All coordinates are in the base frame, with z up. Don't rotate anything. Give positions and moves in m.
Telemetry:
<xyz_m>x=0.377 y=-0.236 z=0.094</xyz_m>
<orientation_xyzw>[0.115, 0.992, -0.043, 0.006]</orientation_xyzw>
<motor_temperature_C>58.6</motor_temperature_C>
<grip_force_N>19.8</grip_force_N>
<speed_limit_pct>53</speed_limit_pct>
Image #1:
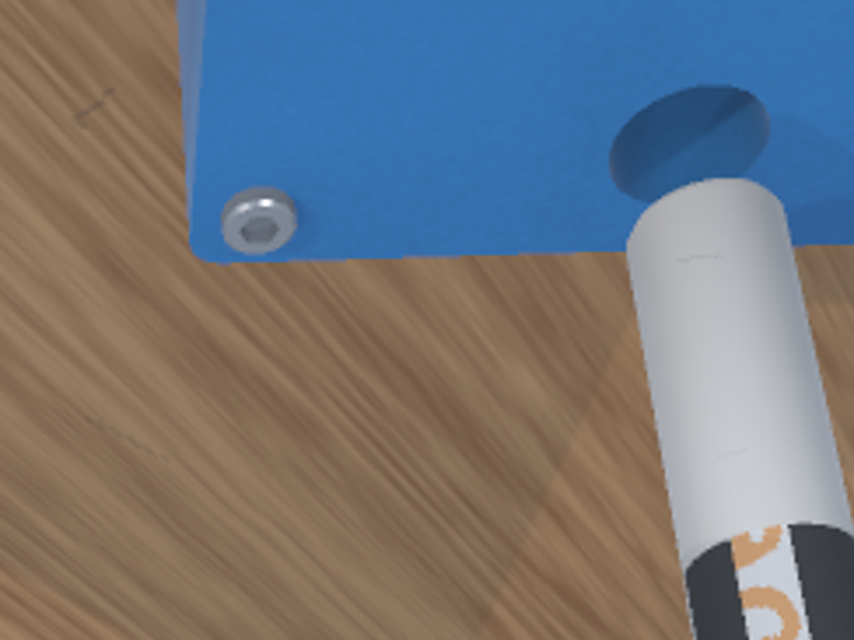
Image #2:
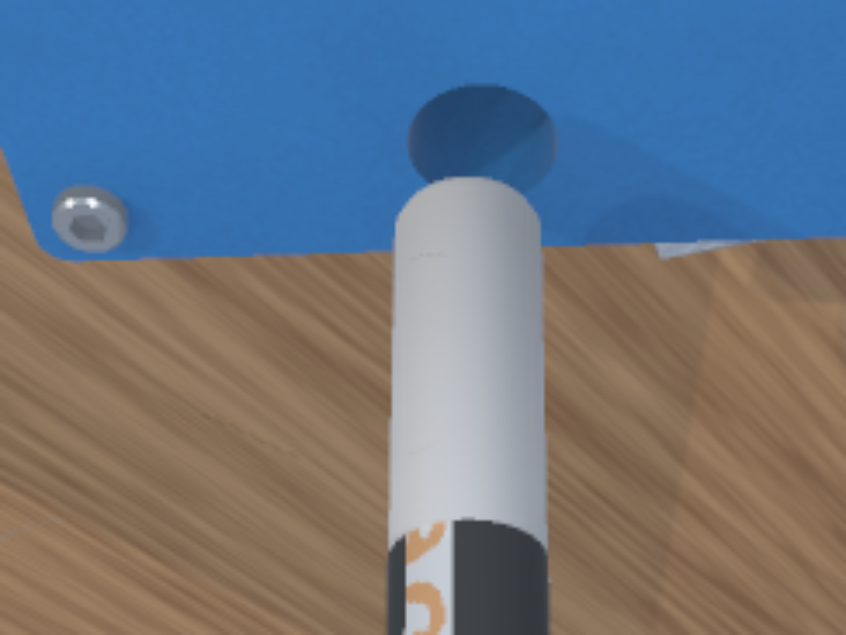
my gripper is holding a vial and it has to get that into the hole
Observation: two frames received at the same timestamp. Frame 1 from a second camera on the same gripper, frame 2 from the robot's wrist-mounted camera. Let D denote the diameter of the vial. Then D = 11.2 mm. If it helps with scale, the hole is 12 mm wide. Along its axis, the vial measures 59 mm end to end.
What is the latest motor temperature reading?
58.6 C
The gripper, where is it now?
x=0.377 y=-0.236 z=0.094
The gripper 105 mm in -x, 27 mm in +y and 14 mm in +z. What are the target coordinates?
x=0.272 y=-0.209 z=0.108
